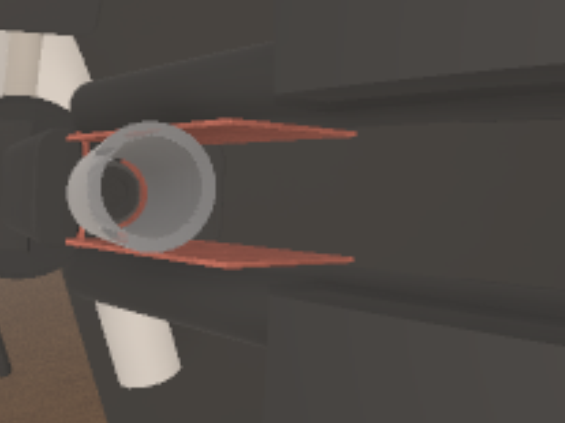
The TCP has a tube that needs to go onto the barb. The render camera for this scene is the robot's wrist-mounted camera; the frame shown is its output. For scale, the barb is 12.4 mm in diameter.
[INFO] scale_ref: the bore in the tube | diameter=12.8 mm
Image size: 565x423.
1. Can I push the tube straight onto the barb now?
Yes. It's lined up and straight, so push it straight on.
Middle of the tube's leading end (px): (112, 193)
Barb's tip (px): (111, 193)
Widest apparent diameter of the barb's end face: 54 px
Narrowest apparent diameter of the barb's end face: 53 px
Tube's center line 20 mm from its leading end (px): (127, 190)
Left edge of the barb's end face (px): (85, 193)
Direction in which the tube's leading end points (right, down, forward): [-0.11, -0.02, 0.99]
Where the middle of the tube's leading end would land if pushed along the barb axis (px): (112, 193)
